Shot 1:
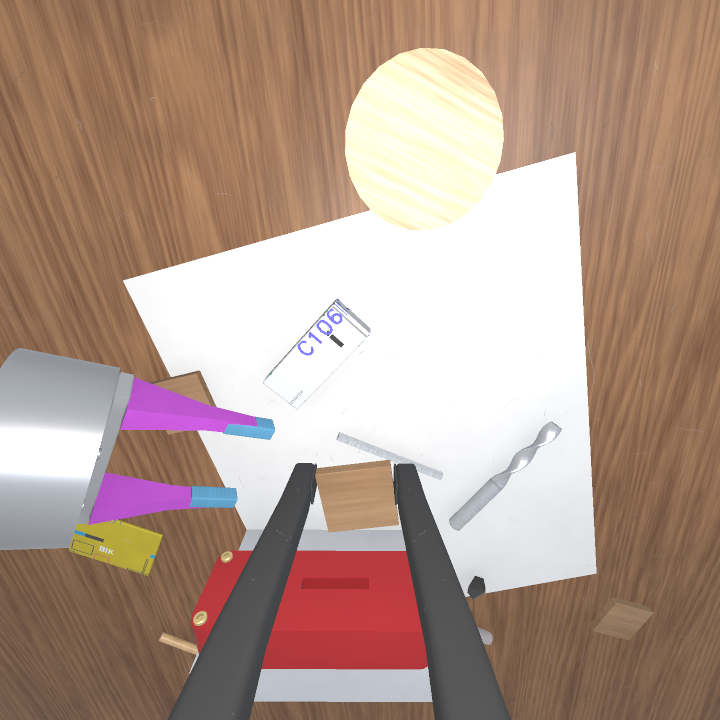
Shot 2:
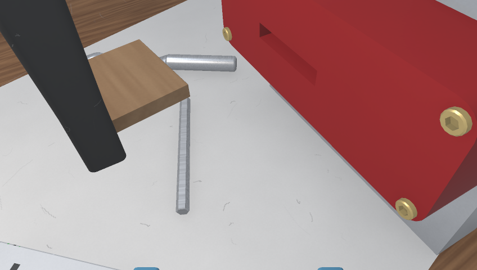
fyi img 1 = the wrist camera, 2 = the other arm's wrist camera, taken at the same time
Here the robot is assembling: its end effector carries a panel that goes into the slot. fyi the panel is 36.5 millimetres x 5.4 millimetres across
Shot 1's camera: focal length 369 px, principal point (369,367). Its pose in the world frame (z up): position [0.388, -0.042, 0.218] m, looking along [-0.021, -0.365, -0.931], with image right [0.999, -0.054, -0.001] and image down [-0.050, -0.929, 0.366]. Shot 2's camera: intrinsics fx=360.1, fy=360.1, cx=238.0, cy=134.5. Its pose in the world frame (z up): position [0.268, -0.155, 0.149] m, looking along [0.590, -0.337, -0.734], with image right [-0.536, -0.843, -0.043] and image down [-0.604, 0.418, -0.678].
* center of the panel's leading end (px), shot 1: (363,525)
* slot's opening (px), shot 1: (335,583)
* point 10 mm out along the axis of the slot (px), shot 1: (334,570)
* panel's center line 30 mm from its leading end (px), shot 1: (354,478)
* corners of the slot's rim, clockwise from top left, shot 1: (302,577), (369,578), (369,589), (300,588)
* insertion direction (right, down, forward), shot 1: [0.00, 0.93, 0.37]
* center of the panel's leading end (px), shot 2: (163,65)
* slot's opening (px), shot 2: (285,52)
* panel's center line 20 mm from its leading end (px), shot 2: (113,88)
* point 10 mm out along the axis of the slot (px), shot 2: (263,60)
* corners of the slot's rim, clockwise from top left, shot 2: (259,22), (317,70), (314,86), (259,37)
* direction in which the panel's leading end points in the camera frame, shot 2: [0.80, -0.46, 0.39]
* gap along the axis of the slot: 4.3 cm
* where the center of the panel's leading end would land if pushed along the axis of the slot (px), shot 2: (263,31)
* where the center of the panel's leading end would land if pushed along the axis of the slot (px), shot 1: (363,584)
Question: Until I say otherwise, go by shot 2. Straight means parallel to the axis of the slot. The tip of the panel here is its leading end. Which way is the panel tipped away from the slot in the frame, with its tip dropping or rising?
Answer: rising
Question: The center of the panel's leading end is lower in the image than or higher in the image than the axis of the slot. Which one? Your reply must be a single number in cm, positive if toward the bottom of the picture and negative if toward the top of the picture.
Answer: -1.1
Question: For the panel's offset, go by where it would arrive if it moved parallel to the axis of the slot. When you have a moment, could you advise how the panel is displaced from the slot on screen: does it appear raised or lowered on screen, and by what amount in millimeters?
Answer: Raised, 11 mm
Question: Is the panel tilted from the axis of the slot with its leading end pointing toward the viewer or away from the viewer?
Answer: away
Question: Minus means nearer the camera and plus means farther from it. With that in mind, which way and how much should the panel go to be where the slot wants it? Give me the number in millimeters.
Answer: -12 mm
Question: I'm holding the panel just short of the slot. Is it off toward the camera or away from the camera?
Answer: It's off away from the camera.
